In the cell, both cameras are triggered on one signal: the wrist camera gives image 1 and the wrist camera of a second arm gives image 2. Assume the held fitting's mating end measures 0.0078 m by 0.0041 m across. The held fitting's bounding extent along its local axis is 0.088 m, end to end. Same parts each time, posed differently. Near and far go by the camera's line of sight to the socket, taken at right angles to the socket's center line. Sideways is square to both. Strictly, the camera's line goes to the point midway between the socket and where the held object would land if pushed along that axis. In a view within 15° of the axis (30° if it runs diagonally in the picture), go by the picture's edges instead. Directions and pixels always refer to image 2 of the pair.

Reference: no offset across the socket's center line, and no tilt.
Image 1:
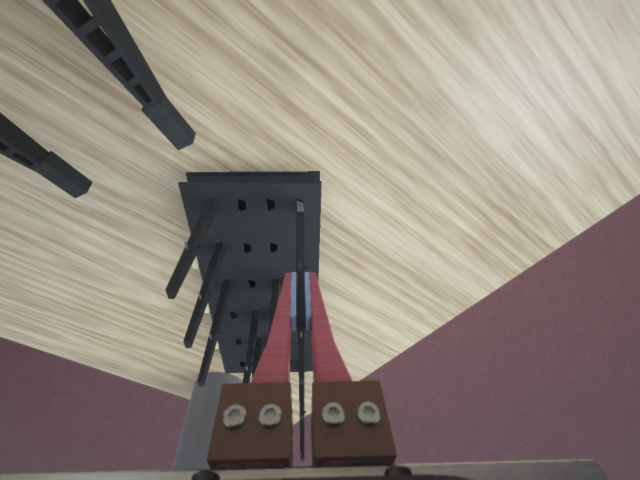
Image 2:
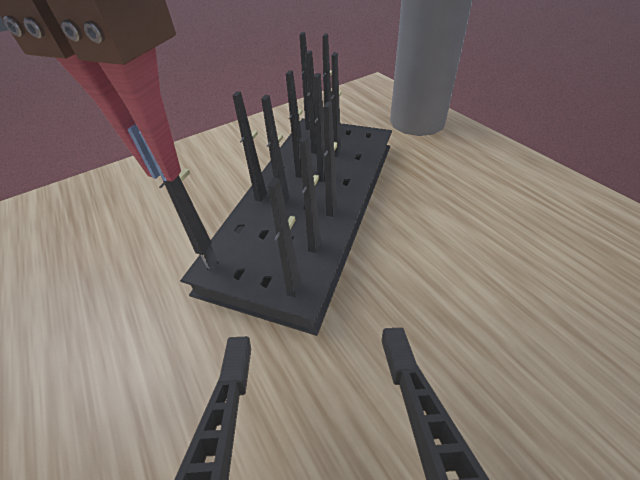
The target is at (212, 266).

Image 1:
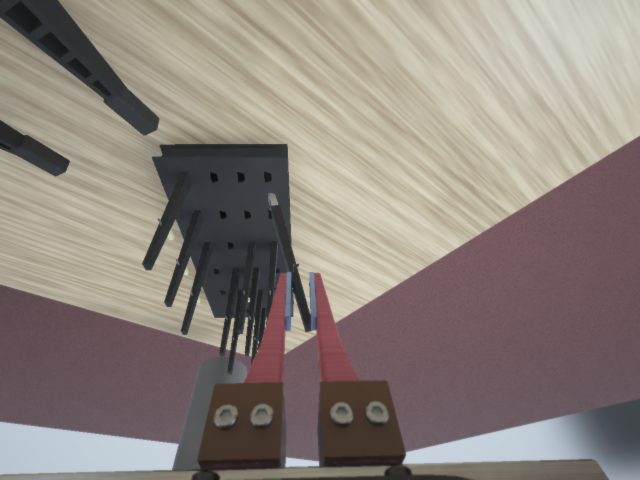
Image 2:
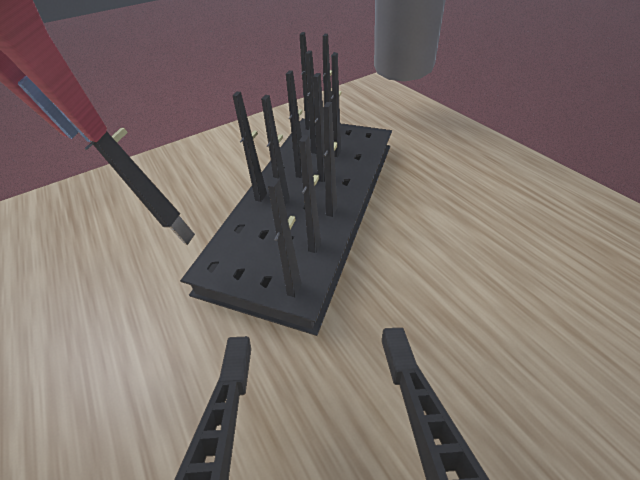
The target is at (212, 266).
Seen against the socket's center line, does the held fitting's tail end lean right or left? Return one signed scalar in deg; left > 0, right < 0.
+12
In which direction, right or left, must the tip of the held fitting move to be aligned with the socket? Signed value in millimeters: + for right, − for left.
+5.0
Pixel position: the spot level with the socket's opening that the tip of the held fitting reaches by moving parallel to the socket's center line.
(203, 268)

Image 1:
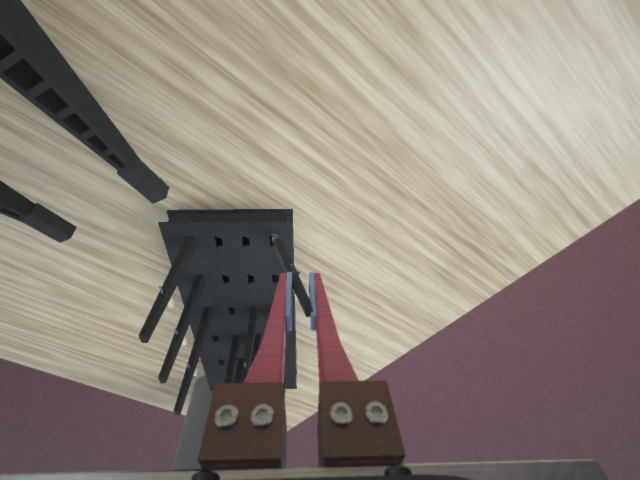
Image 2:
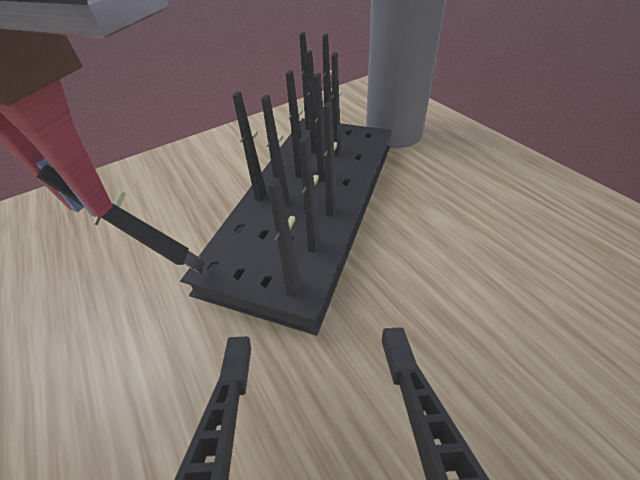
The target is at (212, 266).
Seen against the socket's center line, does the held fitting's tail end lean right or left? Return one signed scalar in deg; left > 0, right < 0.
+21
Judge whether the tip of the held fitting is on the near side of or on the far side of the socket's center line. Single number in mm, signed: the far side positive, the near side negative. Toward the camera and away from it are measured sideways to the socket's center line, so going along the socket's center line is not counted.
-1.6
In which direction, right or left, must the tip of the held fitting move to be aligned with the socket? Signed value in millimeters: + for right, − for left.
+6.0
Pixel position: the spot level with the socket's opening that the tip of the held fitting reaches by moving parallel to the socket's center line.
(203, 272)

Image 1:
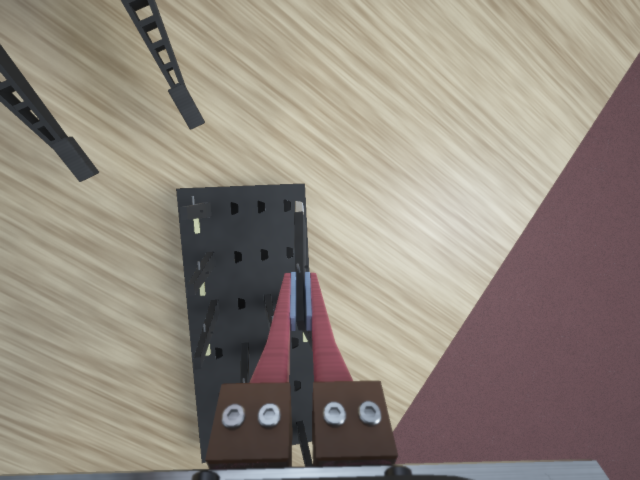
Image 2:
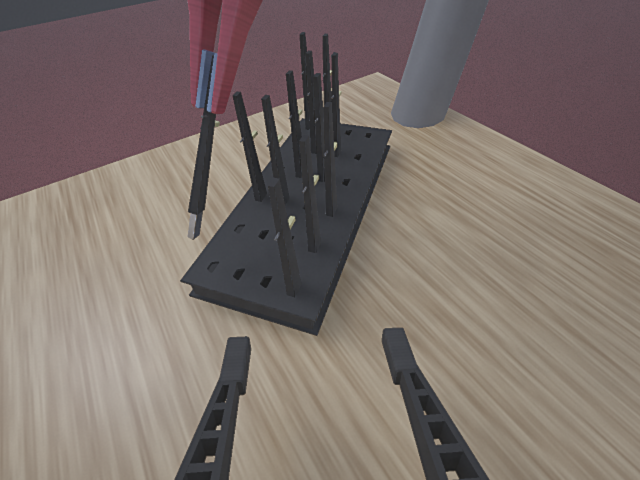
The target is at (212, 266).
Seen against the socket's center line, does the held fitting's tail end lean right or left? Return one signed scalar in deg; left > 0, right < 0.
-28
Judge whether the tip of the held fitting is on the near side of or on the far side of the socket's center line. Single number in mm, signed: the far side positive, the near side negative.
+3.5
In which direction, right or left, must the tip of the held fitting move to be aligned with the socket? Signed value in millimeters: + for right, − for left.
+2.4
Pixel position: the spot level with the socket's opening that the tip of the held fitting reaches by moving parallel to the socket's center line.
(206, 264)
